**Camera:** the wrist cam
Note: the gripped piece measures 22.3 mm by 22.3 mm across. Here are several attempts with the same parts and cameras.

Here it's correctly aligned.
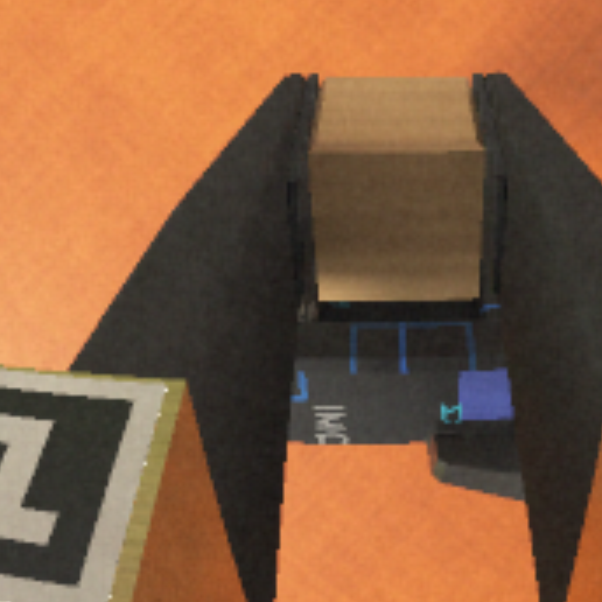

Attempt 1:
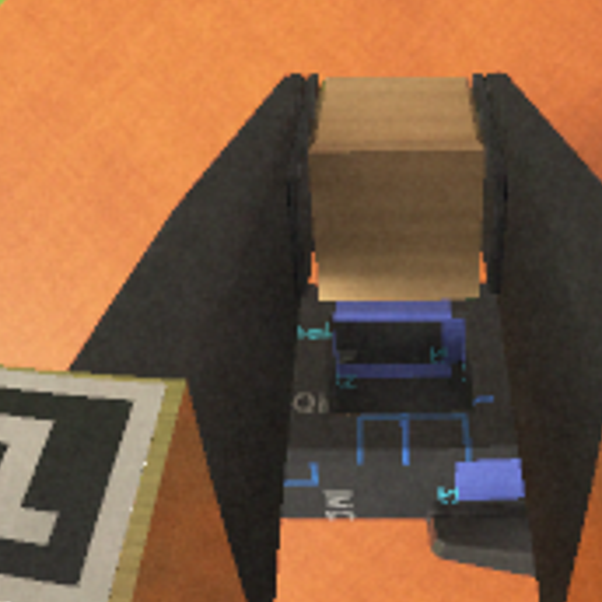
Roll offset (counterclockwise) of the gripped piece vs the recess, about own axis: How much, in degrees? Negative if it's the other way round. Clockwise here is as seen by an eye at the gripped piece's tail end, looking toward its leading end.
0
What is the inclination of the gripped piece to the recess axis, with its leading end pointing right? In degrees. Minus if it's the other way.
0
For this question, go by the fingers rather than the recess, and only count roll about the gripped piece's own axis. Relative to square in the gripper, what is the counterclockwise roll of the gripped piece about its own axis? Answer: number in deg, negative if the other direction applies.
0
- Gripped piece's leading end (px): (398, 259)

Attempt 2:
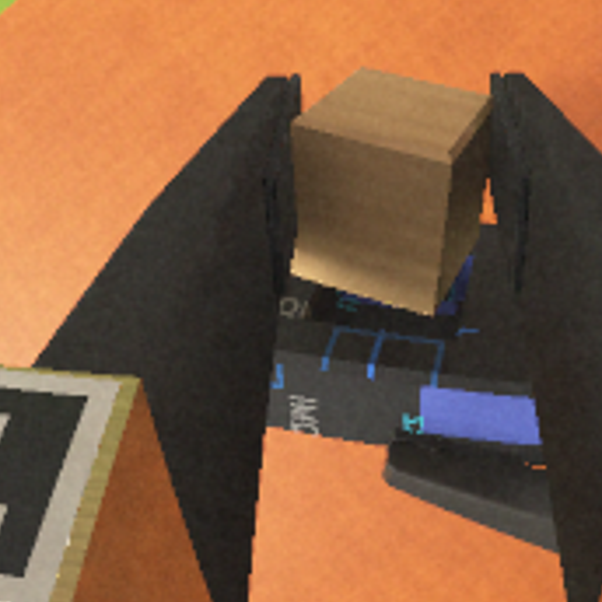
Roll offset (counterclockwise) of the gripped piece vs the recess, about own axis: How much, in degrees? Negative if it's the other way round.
-10
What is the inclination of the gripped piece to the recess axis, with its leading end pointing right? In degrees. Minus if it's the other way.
-4
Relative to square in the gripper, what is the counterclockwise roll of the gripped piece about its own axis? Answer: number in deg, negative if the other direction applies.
-21
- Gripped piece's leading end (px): (386, 259)

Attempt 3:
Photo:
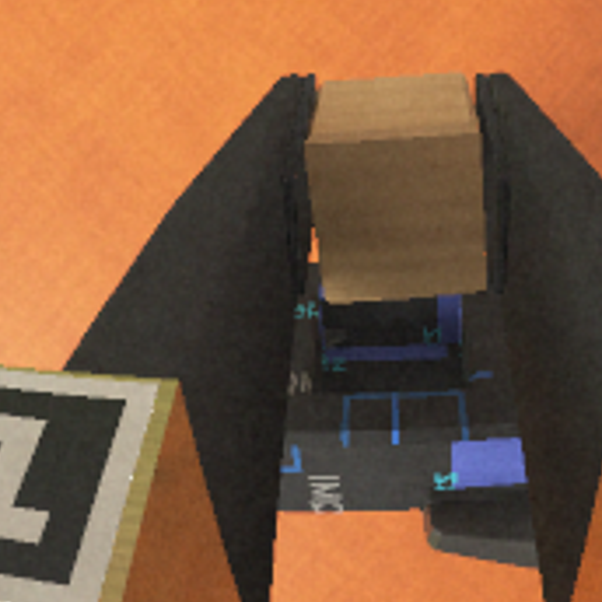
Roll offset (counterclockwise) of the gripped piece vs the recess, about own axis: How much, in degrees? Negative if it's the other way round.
-1
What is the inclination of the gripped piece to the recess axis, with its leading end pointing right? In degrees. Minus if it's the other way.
2
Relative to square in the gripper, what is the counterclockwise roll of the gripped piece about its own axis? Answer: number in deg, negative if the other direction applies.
0
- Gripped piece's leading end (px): (405, 260)

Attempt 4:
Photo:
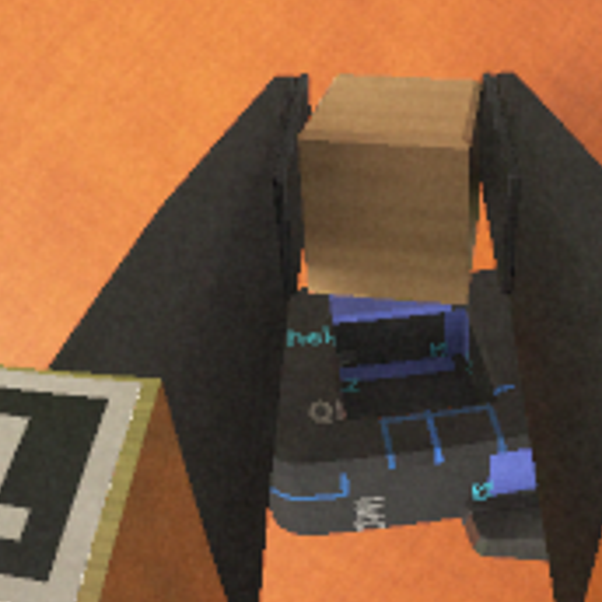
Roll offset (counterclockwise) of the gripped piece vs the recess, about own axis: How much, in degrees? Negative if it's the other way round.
-18
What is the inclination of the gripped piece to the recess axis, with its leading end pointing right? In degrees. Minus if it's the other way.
0
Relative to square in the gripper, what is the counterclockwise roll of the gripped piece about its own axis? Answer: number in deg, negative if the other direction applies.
-10
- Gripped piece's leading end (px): (398, 260)

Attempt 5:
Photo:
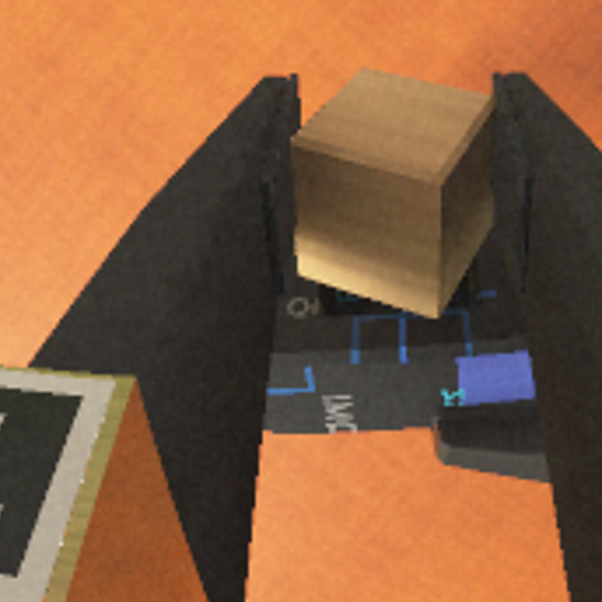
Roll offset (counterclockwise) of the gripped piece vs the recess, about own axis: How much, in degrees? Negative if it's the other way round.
-25
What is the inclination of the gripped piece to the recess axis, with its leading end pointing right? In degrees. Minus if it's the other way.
-4
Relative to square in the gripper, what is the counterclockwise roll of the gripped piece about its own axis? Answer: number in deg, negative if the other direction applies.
-25
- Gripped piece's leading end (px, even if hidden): (398, 255)

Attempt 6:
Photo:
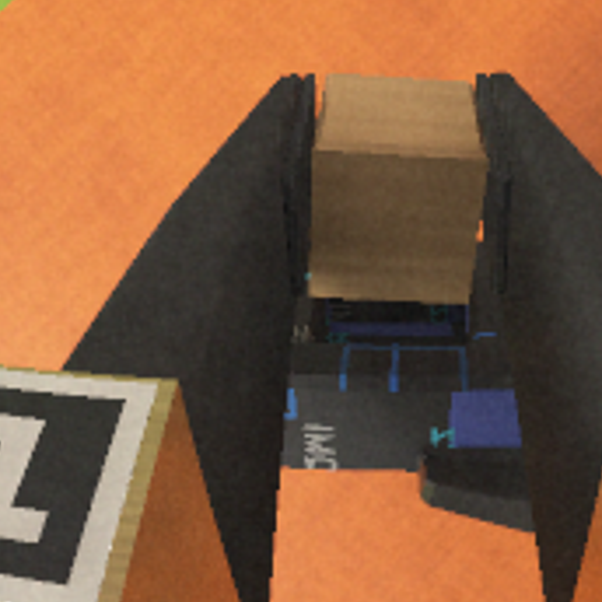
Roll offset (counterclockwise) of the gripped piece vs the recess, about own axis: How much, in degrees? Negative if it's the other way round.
2
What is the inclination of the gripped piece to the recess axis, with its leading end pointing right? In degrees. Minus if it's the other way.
-4
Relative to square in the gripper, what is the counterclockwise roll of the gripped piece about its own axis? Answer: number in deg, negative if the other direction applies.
0
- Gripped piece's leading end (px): (389, 258)

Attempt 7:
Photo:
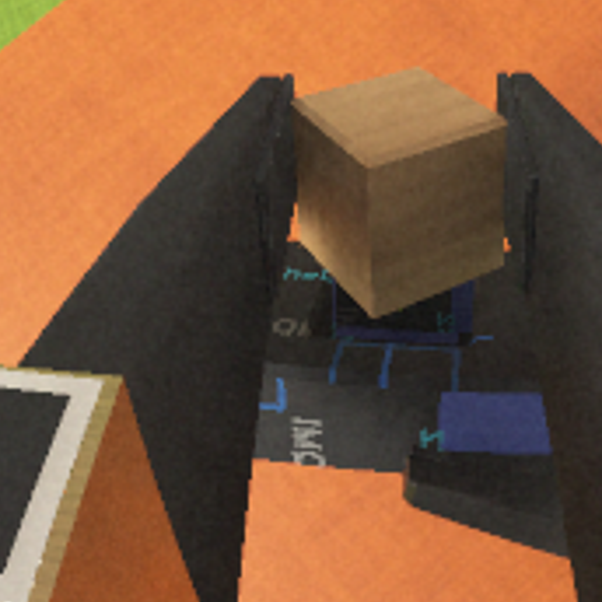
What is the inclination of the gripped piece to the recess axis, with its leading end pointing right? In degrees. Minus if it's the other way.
1
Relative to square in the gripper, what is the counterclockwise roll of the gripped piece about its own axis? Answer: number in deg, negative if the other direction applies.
32
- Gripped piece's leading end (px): (399, 259)
